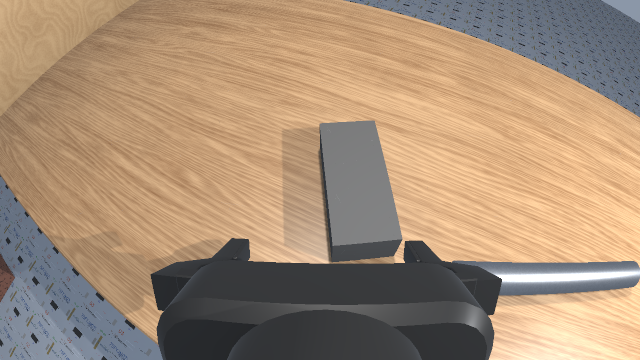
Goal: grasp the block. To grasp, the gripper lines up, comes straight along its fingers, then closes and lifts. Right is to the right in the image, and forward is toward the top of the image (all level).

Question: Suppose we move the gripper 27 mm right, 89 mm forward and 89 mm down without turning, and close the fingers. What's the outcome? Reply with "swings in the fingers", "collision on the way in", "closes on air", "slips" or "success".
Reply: success

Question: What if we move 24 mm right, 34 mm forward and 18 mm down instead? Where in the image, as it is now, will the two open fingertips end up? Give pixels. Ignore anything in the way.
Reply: (303, 204) and (429, 205)

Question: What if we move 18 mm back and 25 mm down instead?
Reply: (256, 297) and (396, 299)
